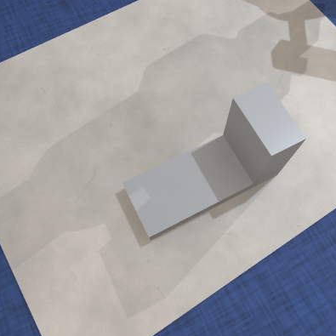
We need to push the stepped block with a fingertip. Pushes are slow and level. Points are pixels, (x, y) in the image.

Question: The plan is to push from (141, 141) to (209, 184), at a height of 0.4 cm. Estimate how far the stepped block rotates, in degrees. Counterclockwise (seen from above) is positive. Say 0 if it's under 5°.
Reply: 41
